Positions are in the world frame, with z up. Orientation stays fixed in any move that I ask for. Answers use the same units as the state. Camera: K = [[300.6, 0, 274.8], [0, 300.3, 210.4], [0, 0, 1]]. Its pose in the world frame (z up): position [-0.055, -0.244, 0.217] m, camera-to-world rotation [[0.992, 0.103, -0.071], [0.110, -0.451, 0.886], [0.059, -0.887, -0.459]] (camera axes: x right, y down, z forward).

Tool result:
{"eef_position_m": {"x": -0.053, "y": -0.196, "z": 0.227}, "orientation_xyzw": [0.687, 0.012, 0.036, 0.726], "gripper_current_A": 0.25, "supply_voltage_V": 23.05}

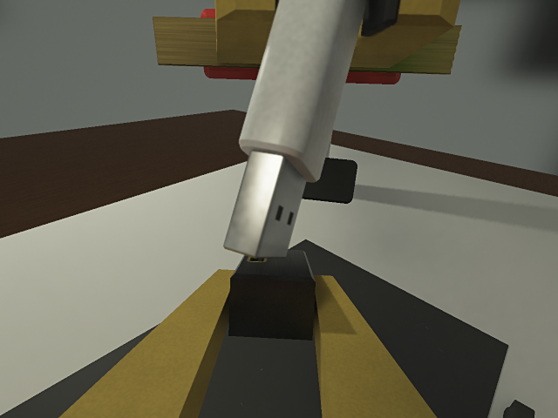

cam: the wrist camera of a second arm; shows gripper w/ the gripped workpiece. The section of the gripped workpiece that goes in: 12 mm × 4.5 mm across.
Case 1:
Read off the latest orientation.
[0.687, 0.012, 0.036, 0.726]
